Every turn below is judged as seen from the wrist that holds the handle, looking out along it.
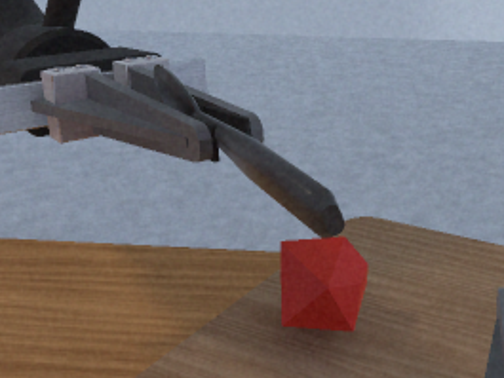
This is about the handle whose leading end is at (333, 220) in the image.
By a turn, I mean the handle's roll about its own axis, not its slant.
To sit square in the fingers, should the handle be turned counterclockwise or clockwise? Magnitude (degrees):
counterclockwise, 20.2°
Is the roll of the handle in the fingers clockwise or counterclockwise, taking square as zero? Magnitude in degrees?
clockwise, 20.2°
